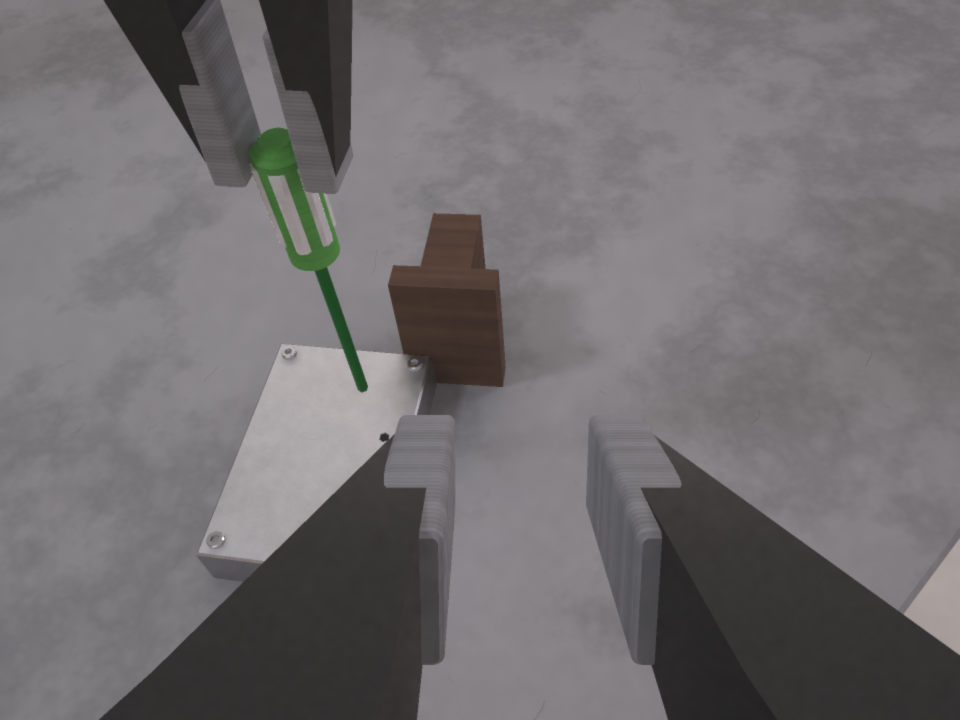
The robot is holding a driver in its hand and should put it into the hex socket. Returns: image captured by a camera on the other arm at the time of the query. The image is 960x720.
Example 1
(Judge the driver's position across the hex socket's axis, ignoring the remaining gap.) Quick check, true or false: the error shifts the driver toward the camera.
True
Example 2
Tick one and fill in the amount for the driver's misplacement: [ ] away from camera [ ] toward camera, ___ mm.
Toward camera, 2.0 mm
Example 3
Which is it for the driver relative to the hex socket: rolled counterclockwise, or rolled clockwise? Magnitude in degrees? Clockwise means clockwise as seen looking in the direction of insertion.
Can't tell exactly from this view: probably between 6° clockwise and 23° counterclockwise. I'd look again from closer, or from another side.
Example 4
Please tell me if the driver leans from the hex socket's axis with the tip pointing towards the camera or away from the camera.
away
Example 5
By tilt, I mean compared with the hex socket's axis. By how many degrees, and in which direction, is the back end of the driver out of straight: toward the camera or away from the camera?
3°, toward the camera
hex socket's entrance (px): (384, 437)
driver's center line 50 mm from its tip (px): (328, 290)
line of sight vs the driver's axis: 35°
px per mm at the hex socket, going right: 2.8
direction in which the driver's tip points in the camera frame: [0.07, 0.58, 0.81]
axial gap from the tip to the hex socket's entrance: 33.2 mm
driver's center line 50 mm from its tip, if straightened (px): (330, 282)
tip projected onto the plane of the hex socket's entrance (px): (379, 443)
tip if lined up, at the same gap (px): (367, 382)
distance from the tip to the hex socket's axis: 2.8 mm
